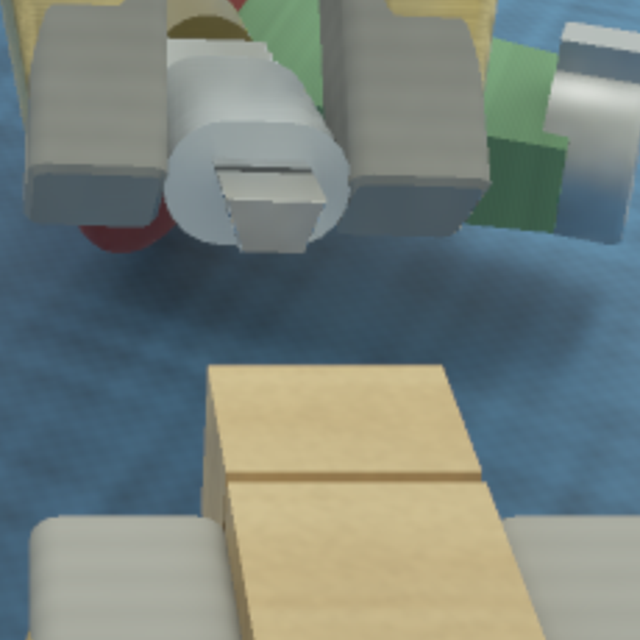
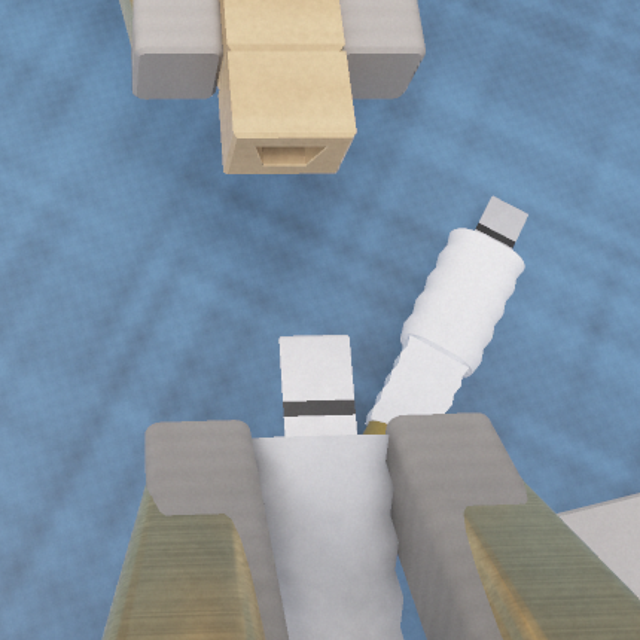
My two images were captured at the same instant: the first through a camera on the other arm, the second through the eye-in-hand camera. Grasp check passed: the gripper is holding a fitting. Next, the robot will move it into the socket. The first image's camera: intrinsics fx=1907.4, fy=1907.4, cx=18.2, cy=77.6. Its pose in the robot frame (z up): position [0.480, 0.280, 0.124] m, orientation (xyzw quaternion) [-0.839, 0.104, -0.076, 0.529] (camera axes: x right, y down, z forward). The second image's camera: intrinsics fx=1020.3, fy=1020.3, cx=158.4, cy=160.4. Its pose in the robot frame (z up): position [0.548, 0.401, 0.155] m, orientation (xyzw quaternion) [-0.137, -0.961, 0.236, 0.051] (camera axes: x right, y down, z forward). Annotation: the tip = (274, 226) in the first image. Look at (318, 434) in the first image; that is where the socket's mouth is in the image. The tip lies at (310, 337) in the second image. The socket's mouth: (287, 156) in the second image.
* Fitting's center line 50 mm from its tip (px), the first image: (199, 44)
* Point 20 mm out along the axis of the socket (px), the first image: (273, 255)
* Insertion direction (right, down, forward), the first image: [0.00, 0.40, -0.92]
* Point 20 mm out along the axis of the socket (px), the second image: (306, 345)
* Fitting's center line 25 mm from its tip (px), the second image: (331, 631)
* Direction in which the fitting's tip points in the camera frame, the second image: [-0.03, -0.96, 0.29]
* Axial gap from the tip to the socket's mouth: 20 mm
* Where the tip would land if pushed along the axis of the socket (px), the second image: (291, 147)
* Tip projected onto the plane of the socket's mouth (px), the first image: (320, 401)
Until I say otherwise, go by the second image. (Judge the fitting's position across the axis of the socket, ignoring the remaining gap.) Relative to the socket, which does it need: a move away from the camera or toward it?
away
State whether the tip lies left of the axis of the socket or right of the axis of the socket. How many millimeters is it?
0 mm
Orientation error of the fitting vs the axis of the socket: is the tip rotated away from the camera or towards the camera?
Towards
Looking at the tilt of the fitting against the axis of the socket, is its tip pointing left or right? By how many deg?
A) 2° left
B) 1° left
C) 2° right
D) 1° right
C
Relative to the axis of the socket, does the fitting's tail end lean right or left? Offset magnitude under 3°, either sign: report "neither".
neither
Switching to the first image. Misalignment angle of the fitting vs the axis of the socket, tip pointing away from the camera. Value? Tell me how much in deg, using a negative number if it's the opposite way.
-9
